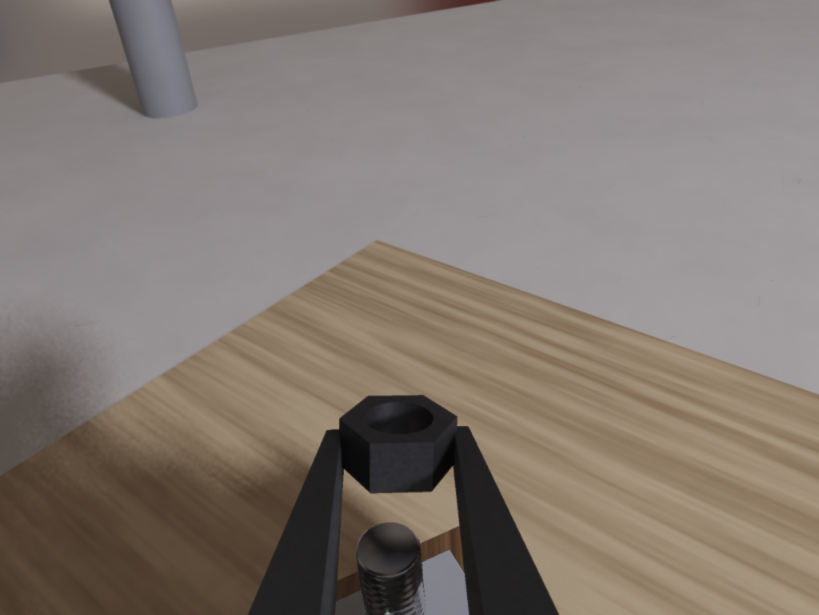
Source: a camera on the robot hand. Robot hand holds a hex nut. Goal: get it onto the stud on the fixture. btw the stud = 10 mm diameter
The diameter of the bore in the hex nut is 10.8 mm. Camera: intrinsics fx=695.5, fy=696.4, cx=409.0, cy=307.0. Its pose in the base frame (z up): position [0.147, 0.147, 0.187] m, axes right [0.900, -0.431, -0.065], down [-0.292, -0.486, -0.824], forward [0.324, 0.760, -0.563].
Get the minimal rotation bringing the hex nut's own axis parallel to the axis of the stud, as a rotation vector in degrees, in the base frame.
[13, -11, 0]
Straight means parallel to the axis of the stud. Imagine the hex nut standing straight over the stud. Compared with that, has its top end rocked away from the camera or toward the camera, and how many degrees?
Away from the camera, 16 degrees.
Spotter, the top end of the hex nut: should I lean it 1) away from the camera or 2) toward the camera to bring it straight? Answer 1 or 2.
2
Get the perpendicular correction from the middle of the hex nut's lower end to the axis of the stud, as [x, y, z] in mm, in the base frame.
[-6.5, -9.4, 0.0]
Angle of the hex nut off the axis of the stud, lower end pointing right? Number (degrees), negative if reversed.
-6
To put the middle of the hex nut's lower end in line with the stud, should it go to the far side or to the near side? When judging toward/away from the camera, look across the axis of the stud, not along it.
Near side
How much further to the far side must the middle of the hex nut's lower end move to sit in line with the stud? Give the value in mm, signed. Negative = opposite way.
-11.0
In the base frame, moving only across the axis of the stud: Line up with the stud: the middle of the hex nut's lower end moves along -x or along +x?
-x
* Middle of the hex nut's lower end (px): (397, 465)
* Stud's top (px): (387, 547)
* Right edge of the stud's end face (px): (419, 542)
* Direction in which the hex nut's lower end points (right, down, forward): [-0.02, 0.95, 0.31]
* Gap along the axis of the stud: 5.3 mm
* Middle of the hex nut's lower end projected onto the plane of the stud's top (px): (400, 488)
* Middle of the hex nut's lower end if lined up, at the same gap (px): (384, 524)
